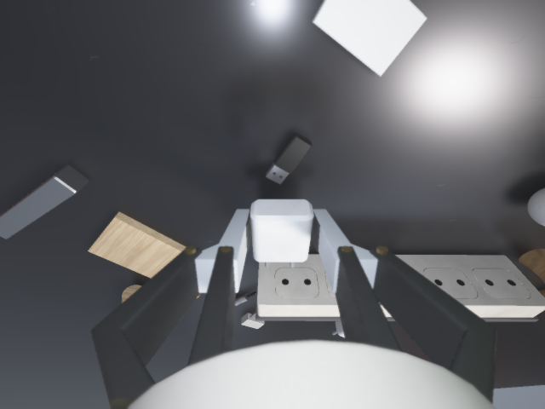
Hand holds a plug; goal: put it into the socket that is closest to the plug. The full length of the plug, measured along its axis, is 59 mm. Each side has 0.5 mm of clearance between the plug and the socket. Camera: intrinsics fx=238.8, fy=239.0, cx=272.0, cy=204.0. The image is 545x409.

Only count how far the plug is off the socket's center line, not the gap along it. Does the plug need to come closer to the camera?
No.
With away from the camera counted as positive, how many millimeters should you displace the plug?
4.0 mm
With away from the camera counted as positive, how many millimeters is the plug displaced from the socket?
-4.0 mm
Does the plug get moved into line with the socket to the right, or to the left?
right
